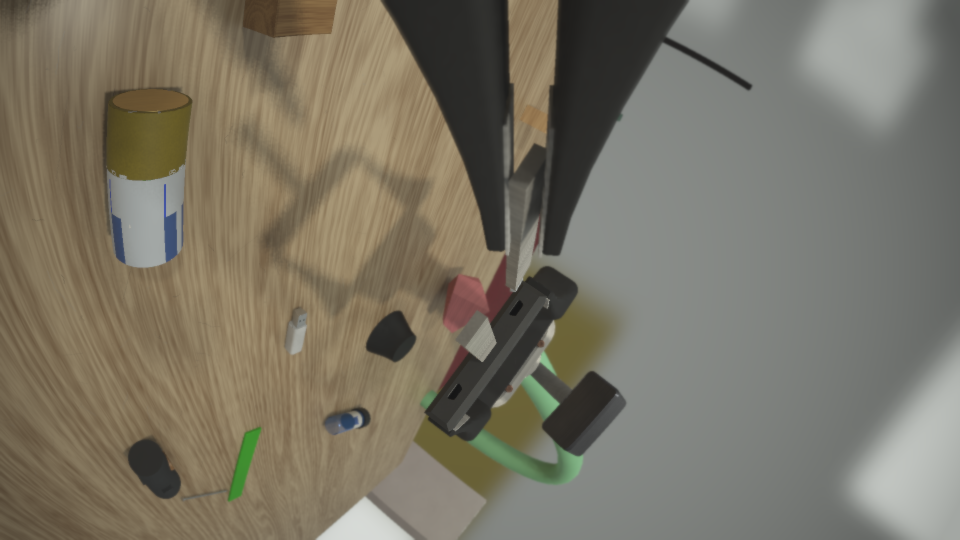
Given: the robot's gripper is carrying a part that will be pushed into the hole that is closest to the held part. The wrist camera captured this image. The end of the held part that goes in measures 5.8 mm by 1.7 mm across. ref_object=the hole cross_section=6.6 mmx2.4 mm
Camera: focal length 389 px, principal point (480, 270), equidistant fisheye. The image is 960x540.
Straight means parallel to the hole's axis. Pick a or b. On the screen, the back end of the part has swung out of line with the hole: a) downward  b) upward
b
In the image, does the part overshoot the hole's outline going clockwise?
No.
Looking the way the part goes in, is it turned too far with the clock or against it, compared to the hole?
Against it
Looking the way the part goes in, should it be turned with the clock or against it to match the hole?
With it
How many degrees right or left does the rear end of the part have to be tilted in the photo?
1.8° left.
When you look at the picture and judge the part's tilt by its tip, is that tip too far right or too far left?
The tip is too far left.
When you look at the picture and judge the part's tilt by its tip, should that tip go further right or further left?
The tip should go further right.
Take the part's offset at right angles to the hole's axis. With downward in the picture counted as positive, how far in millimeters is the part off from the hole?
-1.3 mm
